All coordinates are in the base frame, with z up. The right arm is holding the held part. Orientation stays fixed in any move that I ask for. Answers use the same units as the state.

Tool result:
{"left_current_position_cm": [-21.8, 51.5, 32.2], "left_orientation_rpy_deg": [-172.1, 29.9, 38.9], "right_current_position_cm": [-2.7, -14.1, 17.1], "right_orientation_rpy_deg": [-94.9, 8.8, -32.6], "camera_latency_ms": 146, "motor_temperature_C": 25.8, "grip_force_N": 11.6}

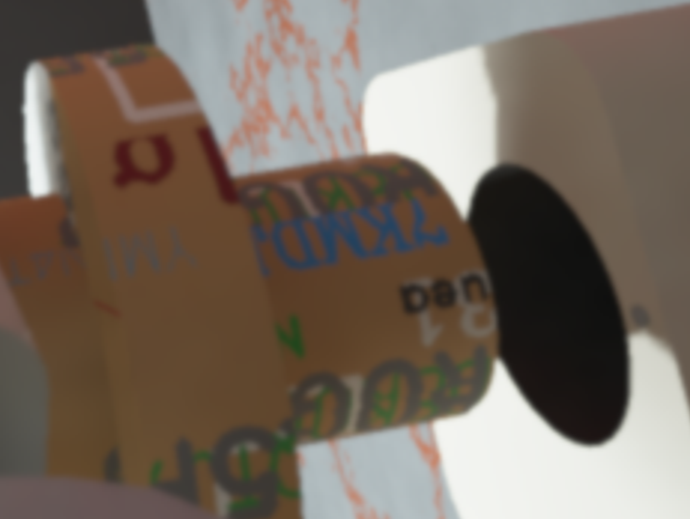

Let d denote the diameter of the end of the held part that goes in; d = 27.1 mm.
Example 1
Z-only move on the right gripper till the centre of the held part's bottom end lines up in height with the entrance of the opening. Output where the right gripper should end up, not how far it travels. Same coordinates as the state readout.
[-2.7, -14.1, 15.9]
